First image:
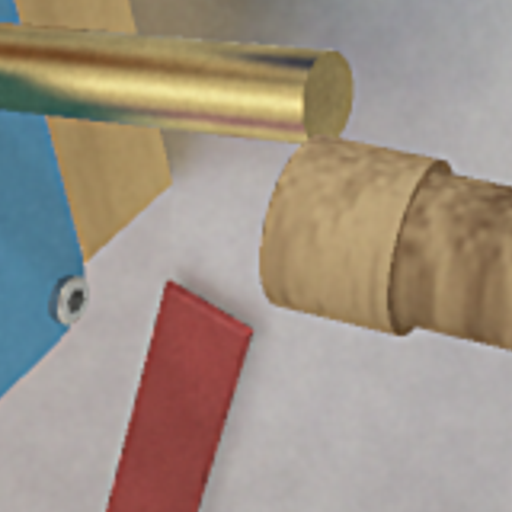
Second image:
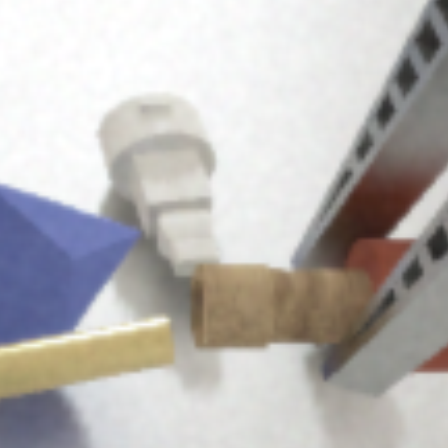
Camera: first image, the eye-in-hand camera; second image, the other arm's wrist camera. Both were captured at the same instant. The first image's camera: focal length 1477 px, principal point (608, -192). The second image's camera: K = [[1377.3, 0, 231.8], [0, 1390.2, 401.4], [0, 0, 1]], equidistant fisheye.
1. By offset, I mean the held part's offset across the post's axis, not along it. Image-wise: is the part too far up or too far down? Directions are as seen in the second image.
Too far up

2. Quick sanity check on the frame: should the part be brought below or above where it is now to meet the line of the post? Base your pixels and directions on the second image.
Below

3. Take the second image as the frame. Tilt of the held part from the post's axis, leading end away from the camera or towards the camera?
Away

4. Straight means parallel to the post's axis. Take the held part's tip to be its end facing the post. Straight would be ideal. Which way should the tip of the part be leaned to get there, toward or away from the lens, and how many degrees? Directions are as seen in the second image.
Toward the lens, 3.1°

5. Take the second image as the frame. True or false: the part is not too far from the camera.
True

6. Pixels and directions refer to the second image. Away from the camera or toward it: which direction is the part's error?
Toward the camera.

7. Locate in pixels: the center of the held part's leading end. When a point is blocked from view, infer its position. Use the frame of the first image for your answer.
(299, 218)

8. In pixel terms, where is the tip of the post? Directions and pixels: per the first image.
(328, 98)

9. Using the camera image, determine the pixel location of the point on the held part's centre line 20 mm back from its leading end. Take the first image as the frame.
(493, 262)

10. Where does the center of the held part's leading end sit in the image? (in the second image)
(198, 306)

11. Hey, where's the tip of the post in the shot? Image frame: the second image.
(166, 340)

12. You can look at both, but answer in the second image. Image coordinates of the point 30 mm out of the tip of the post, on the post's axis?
(307, 314)

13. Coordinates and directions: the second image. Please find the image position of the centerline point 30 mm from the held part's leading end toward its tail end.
(348, 306)

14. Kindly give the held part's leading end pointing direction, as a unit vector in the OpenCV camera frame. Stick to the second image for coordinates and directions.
[-0.97, 0.02, -0.23]

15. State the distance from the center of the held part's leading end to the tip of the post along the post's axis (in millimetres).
3.9 mm

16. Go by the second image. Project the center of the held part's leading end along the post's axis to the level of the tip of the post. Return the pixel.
(178, 310)

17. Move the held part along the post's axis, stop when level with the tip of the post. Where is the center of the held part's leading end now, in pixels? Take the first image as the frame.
(265, 213)

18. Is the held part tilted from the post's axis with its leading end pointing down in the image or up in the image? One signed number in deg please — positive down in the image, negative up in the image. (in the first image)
-5.0

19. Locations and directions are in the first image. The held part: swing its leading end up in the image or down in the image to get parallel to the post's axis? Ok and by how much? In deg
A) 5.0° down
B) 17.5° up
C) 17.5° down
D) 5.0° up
A
